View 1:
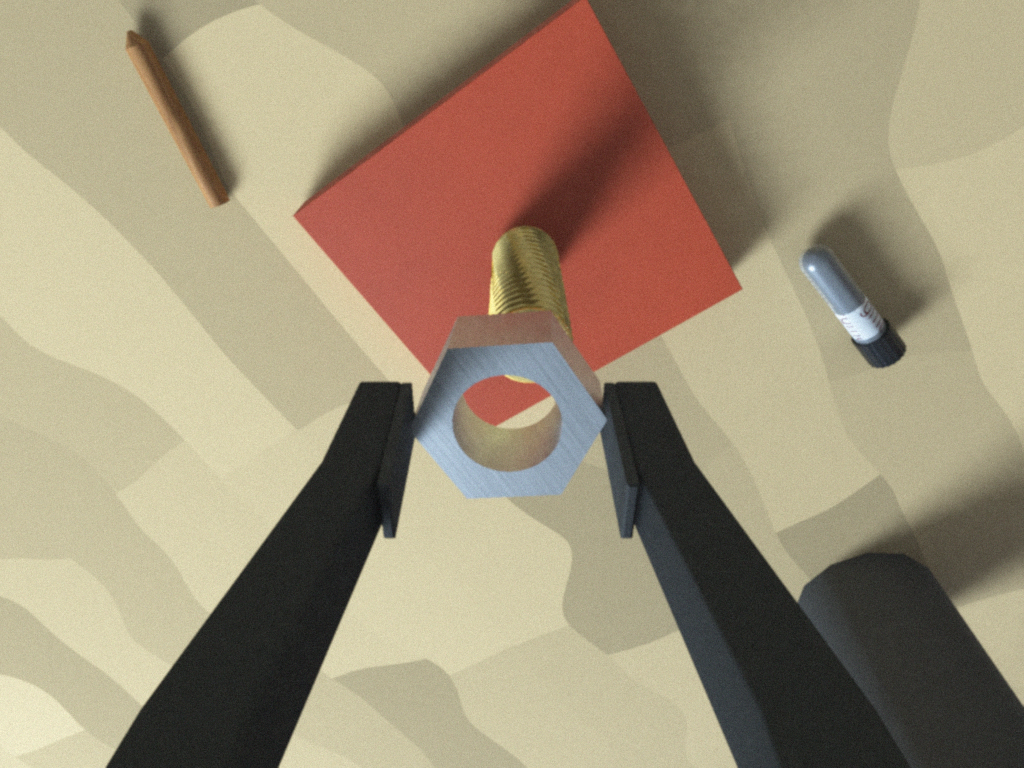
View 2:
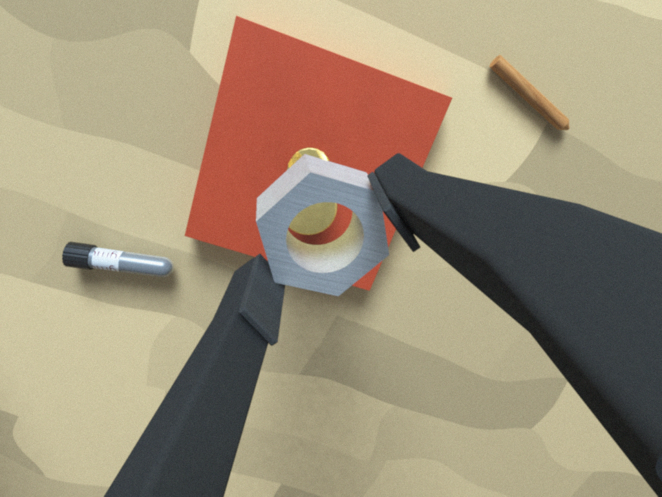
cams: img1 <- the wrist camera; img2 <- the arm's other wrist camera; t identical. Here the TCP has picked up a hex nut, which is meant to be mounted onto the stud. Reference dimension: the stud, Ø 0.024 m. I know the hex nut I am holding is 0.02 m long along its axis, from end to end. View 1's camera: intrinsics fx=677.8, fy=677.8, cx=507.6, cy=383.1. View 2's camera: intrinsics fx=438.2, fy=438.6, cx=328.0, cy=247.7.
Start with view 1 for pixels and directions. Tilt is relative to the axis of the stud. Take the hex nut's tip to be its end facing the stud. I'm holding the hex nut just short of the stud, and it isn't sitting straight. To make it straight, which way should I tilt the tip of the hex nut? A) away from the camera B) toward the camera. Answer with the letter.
B

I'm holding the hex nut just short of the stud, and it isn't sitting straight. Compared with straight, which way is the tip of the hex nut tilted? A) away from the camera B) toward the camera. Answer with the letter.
A

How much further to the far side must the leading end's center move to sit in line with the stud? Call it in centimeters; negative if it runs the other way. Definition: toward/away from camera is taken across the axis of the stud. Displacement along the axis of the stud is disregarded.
0.0

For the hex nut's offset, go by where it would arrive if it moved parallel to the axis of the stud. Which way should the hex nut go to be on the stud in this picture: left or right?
right

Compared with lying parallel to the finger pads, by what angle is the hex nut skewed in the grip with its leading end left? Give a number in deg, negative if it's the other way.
-2.3

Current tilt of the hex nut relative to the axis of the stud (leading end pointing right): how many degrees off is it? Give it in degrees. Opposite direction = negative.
2.1

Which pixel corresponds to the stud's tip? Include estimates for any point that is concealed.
[530, 348]

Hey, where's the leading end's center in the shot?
[510, 385]

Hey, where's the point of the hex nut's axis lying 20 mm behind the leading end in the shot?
[507, 424]

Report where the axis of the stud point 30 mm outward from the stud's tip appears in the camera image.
[533, 410]

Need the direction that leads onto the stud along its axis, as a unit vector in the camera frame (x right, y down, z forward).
[0.00, -0.53, 0.85]

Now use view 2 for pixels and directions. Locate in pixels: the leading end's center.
[318, 214]

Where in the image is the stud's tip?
[308, 208]

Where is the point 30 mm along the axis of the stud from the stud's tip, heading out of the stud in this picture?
[306, 236]

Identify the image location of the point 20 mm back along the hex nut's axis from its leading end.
[325, 238]

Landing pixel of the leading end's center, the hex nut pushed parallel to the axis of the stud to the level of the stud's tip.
[318, 199]

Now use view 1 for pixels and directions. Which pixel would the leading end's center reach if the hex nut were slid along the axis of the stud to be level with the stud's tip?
[510, 350]
